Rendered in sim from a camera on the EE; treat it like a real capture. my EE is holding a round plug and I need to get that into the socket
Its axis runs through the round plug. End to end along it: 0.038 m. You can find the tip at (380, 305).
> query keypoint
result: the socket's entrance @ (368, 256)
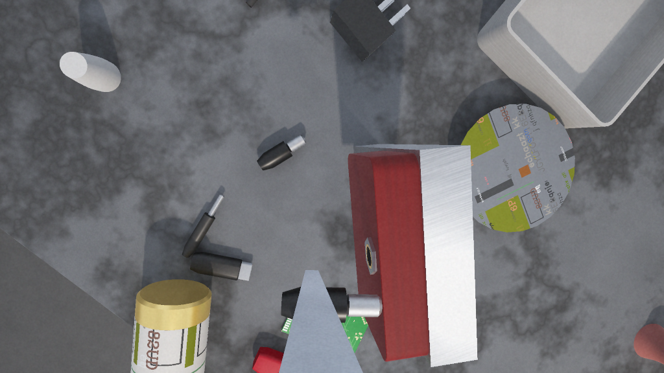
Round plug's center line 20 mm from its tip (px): (329, 304)
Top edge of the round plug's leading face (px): (380, 298)
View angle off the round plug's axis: 78 deg
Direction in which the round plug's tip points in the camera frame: [1.00, 0.05, 0.08]
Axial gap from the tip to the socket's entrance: 1 mm
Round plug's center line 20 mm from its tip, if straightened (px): (329, 313)
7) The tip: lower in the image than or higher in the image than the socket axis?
Lower
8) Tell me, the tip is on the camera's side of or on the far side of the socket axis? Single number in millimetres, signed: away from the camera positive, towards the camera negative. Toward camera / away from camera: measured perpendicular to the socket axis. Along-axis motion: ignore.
-12
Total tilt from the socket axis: 9 deg
